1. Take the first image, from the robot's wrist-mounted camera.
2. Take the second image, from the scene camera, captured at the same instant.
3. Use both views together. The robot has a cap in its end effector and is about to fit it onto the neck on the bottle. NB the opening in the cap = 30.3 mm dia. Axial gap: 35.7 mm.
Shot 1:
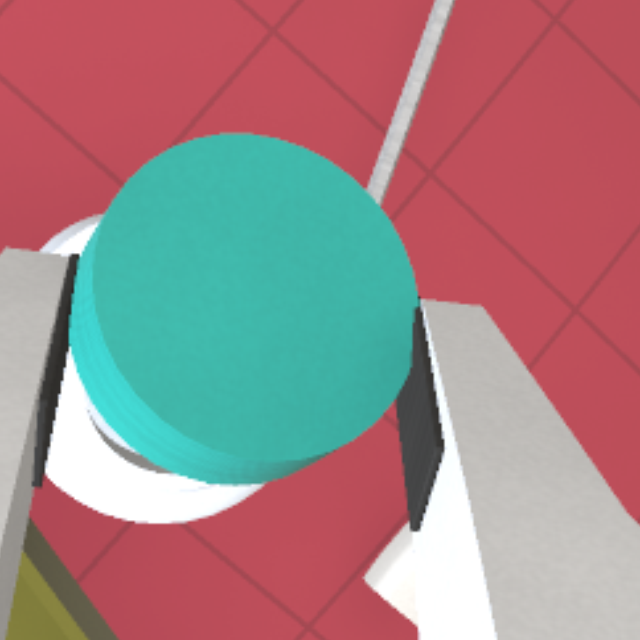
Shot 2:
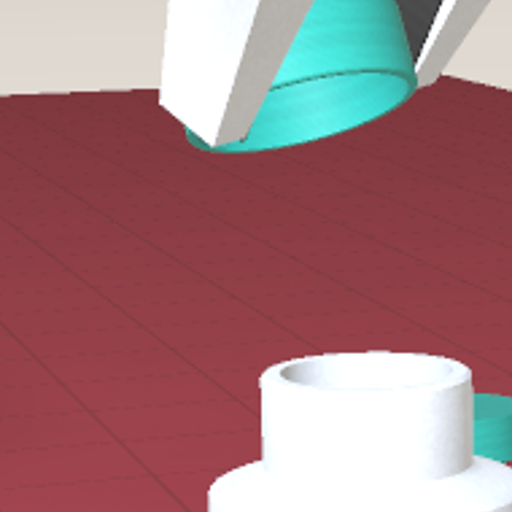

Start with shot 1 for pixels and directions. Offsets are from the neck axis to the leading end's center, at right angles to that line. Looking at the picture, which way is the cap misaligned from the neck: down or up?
Up
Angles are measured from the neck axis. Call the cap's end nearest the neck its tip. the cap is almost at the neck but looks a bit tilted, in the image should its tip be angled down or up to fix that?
its tip should be angled up.
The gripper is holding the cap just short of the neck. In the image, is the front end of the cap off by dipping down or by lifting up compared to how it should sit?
down
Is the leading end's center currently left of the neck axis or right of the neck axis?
right
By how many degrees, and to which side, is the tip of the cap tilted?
10° to the left
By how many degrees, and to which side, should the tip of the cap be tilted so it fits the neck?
10° to the right
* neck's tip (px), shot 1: x=177, y=382
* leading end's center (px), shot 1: x=224, y=327
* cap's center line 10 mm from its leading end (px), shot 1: x=257, y=295
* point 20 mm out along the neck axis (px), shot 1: x=197, y=402
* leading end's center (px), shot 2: x=303, y=112
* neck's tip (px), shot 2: x=366, y=371
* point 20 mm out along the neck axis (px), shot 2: x=363, y=229
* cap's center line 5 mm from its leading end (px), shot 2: x=295, y=79
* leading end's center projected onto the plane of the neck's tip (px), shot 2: x=309, y=364
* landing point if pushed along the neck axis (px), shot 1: x=183, y=305
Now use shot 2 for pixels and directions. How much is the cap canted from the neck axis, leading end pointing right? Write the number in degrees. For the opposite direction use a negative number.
13
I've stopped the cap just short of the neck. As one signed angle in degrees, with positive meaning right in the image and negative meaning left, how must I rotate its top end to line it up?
13°
